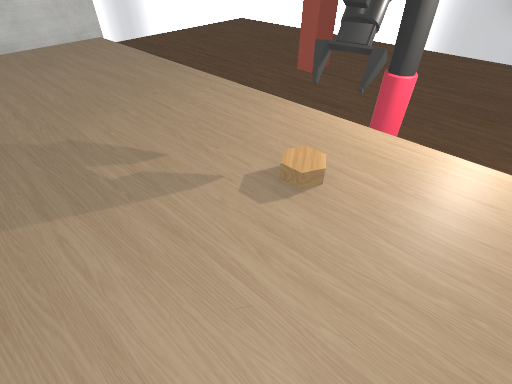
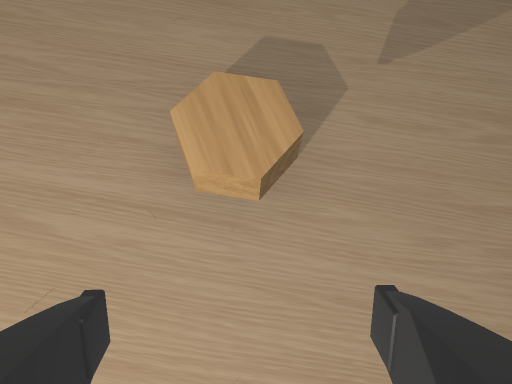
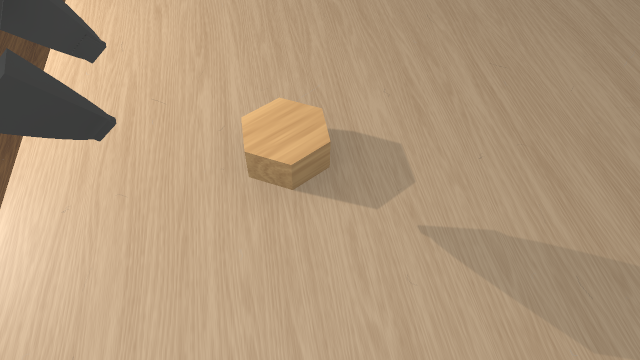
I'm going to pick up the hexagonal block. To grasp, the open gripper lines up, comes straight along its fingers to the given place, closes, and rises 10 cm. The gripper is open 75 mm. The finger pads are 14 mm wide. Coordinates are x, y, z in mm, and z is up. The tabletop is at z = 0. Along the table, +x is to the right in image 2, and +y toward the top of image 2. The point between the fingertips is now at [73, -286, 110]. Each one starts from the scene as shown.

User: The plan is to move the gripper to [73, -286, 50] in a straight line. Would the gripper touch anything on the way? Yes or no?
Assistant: No

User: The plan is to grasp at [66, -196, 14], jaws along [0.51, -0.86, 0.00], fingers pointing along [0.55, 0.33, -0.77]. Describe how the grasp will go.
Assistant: A finger hits the hexagonal block on the way in.

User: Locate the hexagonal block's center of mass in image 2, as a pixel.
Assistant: [236, 135]
